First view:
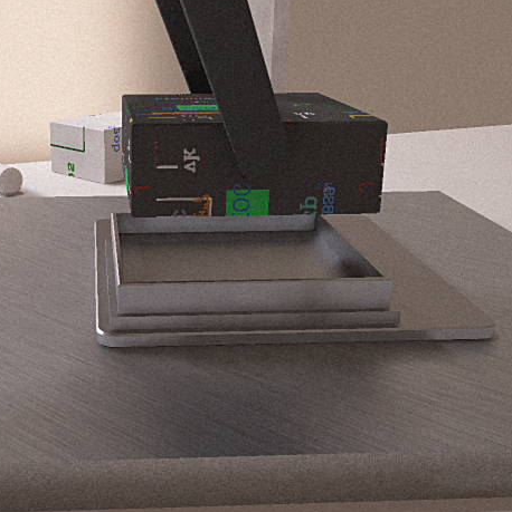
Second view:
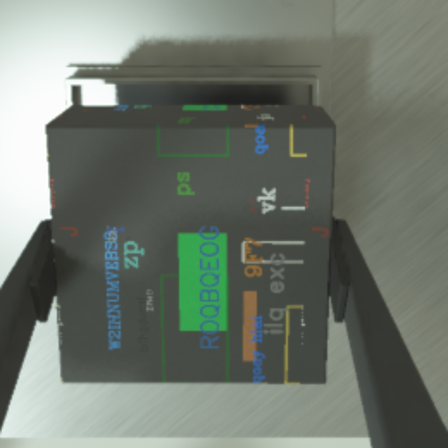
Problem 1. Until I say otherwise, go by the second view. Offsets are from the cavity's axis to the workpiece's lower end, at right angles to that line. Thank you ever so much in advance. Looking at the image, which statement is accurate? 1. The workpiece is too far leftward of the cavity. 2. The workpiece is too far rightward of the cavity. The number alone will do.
2

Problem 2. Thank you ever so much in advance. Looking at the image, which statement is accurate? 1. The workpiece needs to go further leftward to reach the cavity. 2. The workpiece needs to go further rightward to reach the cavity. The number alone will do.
1

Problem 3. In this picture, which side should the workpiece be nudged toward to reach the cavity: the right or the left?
It should be nudged toward the left.
